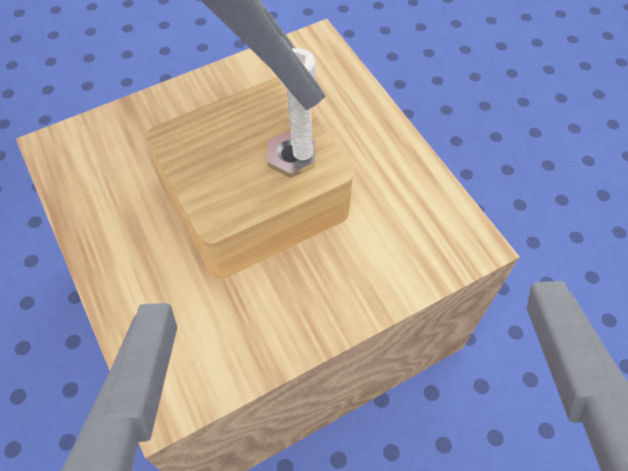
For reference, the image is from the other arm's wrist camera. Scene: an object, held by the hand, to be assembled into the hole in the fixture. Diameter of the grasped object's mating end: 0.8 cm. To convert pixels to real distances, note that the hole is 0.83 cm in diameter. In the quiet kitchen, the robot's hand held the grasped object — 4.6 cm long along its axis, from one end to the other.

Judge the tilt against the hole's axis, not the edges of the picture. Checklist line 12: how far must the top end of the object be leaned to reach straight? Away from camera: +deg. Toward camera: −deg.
-3°
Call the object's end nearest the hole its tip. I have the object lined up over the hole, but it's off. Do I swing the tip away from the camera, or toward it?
Away from the camera.
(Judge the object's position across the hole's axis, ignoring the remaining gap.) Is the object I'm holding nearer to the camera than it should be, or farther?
It's nearer than it should be.
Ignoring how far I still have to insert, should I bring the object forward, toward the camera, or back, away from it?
I should bring it back.
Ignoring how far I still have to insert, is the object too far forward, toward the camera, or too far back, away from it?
It's too far forward.
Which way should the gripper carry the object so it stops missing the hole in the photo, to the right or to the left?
It should carry it to the left.
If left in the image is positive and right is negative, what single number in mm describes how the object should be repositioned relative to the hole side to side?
+4.4 mm
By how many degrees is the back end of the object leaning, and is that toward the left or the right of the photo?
2°, toward the left.
